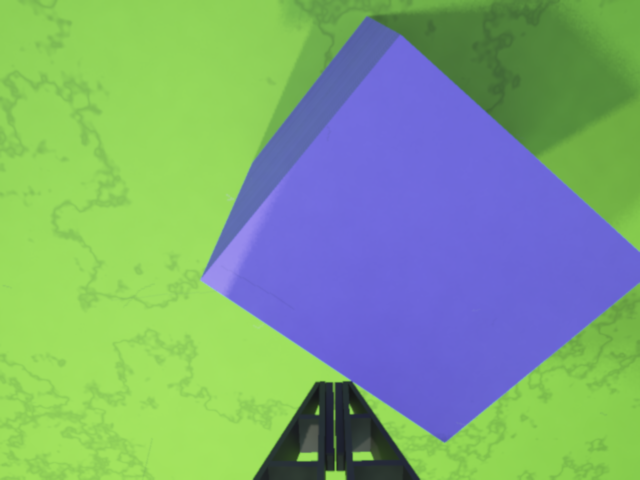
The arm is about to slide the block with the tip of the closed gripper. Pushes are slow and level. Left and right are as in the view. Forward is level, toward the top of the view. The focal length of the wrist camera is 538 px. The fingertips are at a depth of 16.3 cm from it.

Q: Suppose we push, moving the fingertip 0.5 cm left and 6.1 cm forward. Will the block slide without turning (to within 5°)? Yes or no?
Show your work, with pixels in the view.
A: The push goes from [334, 389] to [317, 201].
In the view, it goes mostly up.
The center of mass is at [400, 201]. Projected to the push's height, it's at [403, 211].
The push's line passes left of the center of mass.
Pushing up, left of the center of mass, turns it clockwise.
Answer: No
